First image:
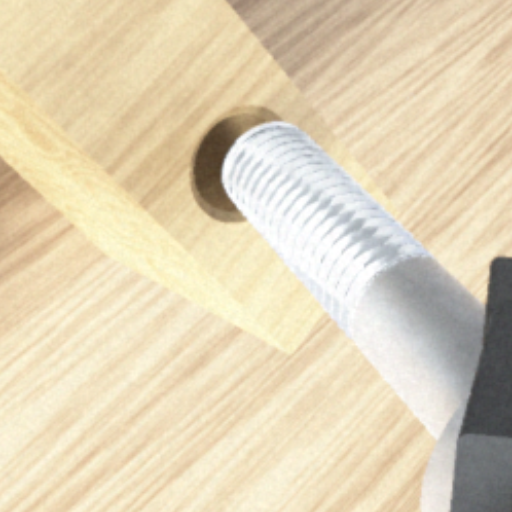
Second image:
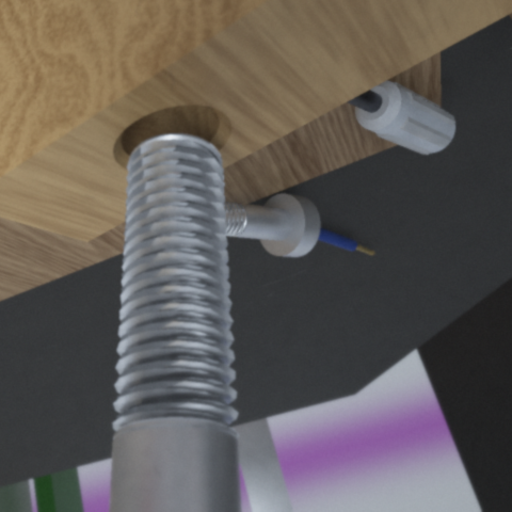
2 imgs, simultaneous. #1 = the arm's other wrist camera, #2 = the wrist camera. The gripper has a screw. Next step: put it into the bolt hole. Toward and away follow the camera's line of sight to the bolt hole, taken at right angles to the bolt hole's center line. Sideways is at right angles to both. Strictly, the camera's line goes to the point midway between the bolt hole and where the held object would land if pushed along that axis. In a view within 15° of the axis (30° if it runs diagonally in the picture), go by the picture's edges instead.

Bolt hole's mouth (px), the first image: (243, 164)
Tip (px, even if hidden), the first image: (265, 162)
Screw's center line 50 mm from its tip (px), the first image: (422, 328)
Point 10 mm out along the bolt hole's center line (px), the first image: (277, 176)
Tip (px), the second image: (175, 162)
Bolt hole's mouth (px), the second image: (173, 142)
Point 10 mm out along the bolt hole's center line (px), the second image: (187, 196)
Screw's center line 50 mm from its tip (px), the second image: (175, 489)
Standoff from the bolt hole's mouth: 2.1 mm
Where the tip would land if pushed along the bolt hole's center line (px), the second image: (172, 151)
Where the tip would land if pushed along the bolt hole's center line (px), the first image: (258, 160)
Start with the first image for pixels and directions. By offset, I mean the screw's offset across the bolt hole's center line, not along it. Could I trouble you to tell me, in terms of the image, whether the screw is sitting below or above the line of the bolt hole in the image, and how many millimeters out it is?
Above, 1.4 mm
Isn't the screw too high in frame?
Yes
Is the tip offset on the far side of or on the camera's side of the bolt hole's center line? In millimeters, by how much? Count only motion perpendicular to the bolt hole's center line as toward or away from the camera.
Far side, 2.5 mm
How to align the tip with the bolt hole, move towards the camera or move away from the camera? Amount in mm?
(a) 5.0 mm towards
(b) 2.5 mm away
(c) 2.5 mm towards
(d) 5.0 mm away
c
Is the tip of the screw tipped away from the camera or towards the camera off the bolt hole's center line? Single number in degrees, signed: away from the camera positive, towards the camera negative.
0.8
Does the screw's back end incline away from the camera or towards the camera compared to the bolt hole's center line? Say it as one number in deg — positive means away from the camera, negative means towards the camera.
-0.8
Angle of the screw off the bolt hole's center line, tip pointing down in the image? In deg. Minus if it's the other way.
-15.9
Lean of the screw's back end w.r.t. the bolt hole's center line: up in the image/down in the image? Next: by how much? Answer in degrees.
Down, 15.9 degrees
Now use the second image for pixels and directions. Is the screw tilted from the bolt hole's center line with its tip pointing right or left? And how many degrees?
Right, 11.7 degrees
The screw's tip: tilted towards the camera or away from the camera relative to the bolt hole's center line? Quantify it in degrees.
Away, 10.8 degrees
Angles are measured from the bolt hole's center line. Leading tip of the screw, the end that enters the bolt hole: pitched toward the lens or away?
Away
